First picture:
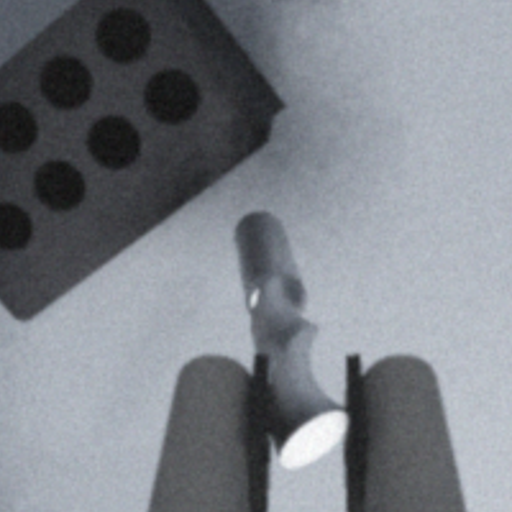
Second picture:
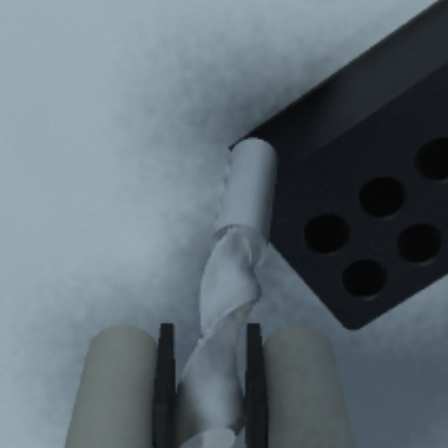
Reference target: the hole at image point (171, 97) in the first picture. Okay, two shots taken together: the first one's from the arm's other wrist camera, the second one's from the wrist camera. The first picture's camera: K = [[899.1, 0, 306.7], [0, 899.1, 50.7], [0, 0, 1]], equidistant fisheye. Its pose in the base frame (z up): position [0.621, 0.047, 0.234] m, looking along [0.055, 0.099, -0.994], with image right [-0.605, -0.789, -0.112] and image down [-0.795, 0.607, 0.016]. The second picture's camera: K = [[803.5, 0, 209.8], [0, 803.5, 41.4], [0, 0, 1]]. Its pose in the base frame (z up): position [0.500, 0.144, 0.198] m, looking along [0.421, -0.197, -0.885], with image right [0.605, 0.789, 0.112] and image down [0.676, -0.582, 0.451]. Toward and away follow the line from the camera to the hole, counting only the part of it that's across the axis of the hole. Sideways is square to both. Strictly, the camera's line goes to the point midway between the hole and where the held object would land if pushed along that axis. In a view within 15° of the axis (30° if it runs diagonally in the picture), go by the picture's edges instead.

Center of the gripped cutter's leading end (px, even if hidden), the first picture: [259, 233]
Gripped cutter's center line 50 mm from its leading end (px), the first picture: [284, 328]
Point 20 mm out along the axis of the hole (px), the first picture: [156, 117]
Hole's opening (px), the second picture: [326, 235]
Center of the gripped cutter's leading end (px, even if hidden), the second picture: [254, 157]
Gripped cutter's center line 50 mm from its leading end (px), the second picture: [231, 288]
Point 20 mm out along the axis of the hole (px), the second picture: [338, 281]
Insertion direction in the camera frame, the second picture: [-0.01, -0.33, 0.94]
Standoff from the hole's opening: 10.7 mm
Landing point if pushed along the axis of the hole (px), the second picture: [252, 137]
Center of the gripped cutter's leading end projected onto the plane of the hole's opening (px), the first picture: [261, 217]

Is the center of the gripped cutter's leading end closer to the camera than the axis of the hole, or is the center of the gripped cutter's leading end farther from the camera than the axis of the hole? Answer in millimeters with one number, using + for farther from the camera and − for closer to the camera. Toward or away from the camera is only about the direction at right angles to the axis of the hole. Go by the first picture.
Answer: 19.1

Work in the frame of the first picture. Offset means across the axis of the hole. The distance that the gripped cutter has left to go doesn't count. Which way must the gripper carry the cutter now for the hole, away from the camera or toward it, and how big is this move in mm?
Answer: Toward the camera, 19.1 mm.

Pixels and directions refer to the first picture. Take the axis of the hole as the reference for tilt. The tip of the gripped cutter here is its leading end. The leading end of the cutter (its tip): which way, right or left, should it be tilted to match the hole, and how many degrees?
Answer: Right, 7.1°

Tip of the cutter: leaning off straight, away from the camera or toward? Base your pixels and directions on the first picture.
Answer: Away

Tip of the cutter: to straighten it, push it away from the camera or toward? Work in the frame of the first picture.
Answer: Toward
